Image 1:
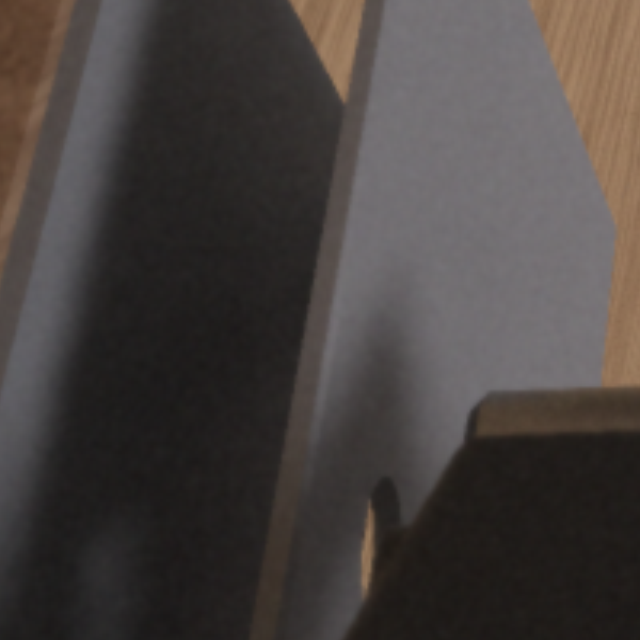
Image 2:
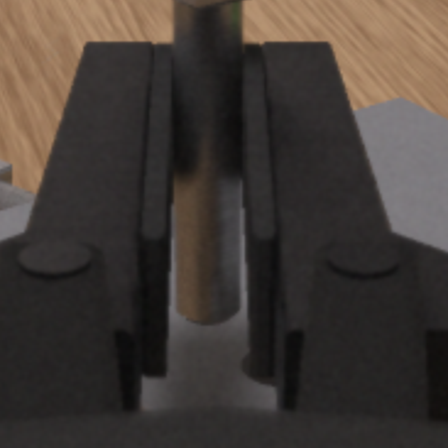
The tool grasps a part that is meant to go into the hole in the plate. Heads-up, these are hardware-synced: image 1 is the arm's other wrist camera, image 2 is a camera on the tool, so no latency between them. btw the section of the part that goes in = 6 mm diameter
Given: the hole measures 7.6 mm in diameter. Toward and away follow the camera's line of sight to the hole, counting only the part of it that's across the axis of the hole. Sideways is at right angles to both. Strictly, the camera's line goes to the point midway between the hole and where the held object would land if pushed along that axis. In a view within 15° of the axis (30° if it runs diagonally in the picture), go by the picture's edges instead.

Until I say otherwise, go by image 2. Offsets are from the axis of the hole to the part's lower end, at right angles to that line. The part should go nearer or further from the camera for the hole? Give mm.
Further, 1 mm.
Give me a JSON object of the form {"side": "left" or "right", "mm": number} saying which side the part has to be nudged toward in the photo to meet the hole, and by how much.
{"side": "right", "mm": 7}
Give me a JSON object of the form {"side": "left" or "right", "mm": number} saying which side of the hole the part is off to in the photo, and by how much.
{"side": "left", "mm": 7}
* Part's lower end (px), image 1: (473, 450)
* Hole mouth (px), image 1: (382, 549)
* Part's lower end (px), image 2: (207, 313)
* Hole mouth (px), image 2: (282, 365)
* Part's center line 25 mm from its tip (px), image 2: (208, 53)
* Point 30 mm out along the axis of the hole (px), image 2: (287, 60)
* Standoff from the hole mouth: 6 mm
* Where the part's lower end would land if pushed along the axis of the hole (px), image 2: (207, 372)
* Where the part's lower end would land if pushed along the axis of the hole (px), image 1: (361, 453)
